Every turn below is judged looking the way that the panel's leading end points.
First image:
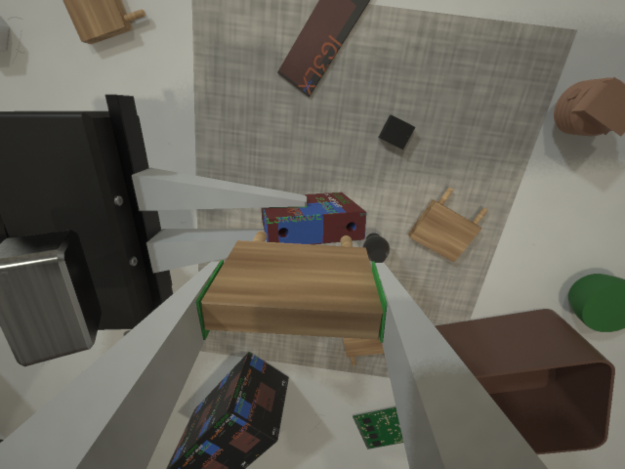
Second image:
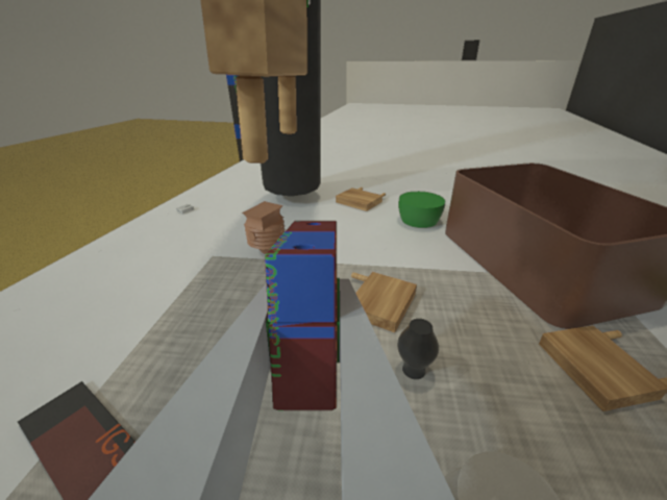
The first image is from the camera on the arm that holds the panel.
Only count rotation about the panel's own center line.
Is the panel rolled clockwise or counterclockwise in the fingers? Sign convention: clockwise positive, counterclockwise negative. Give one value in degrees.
3
